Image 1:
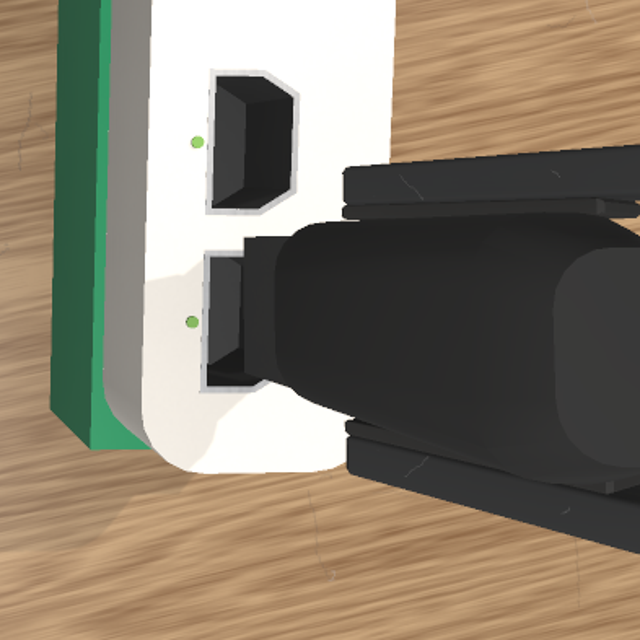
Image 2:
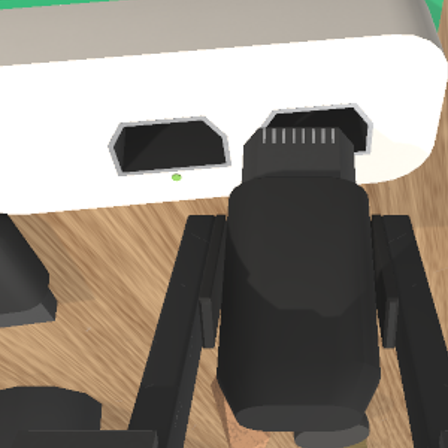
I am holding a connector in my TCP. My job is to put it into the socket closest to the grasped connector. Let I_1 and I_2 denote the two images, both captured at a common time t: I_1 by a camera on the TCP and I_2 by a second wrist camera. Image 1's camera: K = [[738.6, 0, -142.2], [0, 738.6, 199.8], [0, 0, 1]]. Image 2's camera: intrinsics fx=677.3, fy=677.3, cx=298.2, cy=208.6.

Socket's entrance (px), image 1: (247, 321)
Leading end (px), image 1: (283, 305)
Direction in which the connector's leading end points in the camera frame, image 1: [0.00, 0.06, 1.00]
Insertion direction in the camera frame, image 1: [-0.06, -0.04, 1.00]
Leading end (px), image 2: (298, 148)
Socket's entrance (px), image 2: (314, 133)
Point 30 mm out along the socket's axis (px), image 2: (334, 257)
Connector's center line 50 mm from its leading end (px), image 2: (298, 403)
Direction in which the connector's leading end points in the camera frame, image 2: [0.00, -0.83, 0.55]
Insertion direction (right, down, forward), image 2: [-0.10, -0.79, 0.60]
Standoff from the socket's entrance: 6 mm
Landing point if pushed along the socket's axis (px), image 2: (295, 127)
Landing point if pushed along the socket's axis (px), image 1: (261, 298)
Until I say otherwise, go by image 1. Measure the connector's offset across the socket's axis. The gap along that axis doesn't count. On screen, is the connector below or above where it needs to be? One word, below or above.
above
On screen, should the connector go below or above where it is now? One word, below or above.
below
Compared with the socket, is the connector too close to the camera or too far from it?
Too far
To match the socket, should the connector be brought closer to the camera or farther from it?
Closer
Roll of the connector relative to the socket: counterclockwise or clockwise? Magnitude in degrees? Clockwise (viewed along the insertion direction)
Clockwise, 1.0°
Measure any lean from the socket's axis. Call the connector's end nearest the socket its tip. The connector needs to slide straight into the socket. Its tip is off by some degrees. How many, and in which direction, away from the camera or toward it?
5.1 degrees, away from the camera.
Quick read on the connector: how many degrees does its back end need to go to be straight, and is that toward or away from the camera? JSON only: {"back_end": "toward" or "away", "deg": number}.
{"back_end": "away", "deg": 5.1}
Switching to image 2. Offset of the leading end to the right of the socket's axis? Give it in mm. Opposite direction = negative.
-4
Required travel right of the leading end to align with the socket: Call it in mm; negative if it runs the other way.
4
